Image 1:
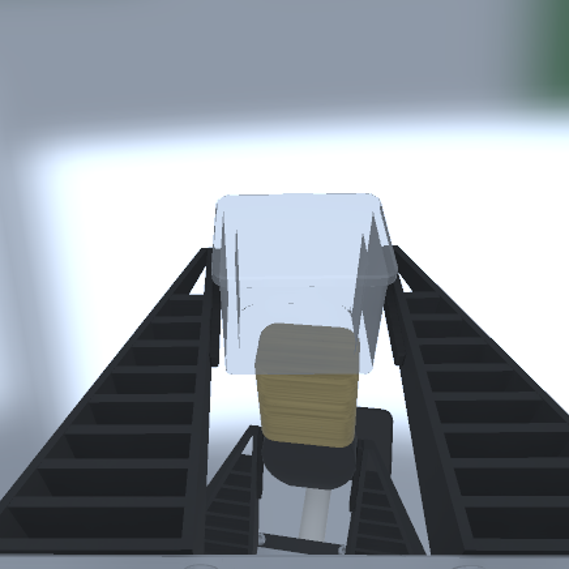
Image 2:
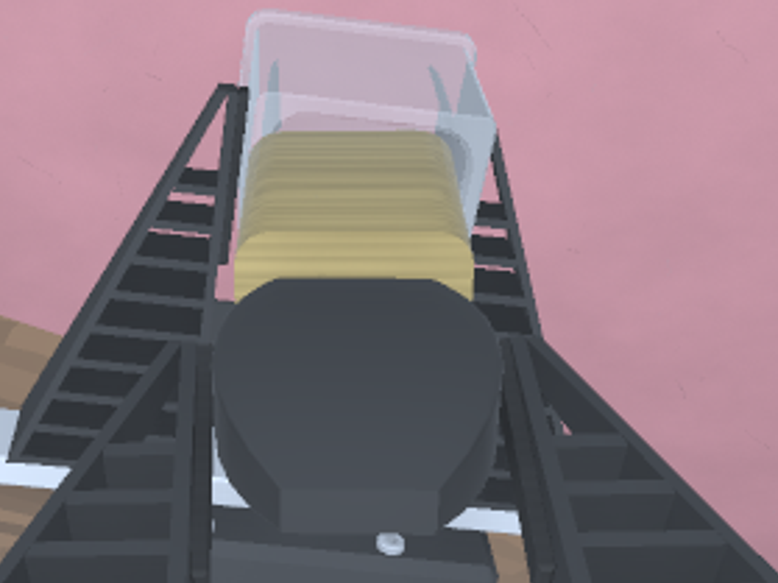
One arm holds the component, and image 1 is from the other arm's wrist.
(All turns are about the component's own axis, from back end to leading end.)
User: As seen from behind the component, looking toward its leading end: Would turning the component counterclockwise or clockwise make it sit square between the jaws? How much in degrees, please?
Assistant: 0.2° clockwise
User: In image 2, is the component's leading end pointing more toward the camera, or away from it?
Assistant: Away
